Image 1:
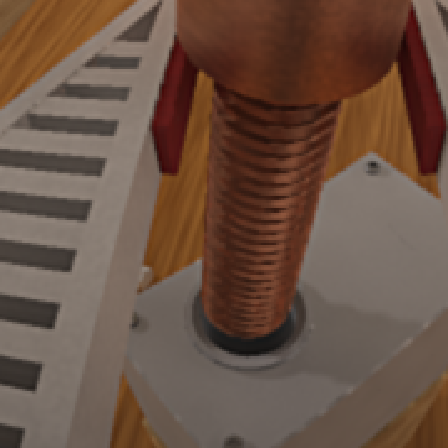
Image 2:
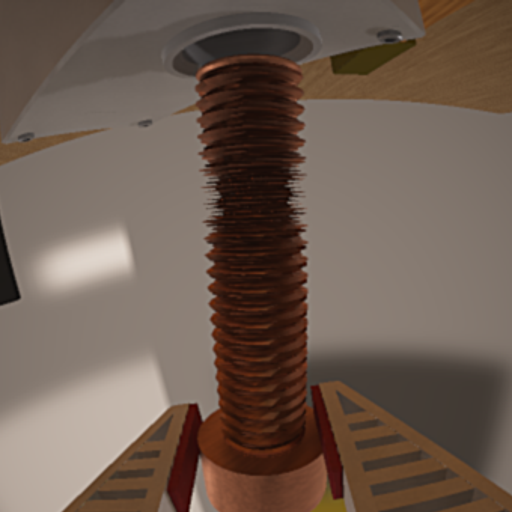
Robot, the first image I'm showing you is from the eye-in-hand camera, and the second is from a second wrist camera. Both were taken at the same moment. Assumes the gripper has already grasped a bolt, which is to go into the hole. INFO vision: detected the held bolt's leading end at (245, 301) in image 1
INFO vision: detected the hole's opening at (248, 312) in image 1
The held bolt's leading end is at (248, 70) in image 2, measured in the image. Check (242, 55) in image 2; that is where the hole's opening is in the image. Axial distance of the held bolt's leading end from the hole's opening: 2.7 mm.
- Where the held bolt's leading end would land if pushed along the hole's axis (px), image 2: (246, 57)
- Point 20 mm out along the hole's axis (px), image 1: (246, 266)
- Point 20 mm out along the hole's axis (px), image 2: (258, 155)
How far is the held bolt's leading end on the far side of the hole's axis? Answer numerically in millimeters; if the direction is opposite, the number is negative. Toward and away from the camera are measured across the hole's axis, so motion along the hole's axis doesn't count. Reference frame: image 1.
1.4
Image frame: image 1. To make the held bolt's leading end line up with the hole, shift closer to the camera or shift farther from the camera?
Closer
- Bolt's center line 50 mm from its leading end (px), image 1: (267, 156)
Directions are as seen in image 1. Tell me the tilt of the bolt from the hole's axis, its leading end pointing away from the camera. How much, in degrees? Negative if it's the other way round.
1
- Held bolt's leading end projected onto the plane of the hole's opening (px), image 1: (245, 307)
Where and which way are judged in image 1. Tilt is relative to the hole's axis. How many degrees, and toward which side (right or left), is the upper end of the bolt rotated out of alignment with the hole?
5° to the right
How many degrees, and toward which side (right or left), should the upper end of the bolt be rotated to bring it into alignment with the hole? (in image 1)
5° to the left
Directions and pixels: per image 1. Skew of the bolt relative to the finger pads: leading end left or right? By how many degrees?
Left, 8°
